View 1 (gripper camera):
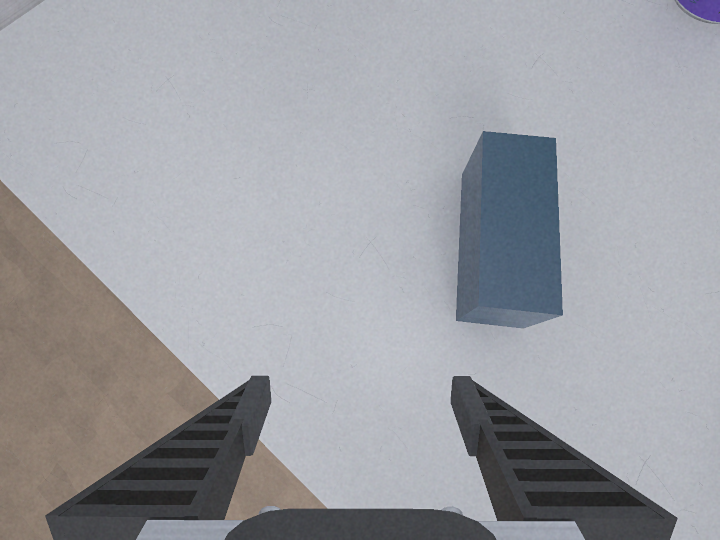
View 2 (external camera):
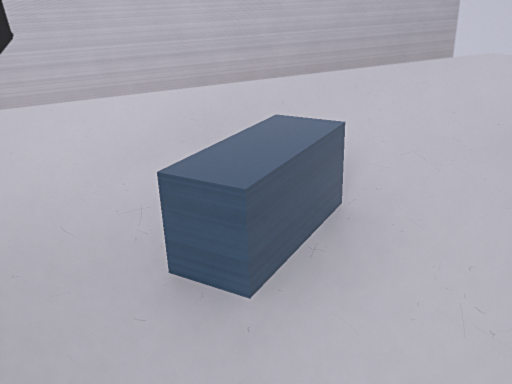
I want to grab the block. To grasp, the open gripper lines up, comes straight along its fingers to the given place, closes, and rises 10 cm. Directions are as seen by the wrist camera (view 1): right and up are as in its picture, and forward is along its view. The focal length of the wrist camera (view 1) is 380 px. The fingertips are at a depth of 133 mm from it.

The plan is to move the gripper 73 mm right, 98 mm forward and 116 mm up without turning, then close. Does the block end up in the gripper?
No

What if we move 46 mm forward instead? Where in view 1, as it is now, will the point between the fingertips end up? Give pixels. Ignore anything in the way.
[360, 358]

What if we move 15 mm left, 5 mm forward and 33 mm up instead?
[320, 292]
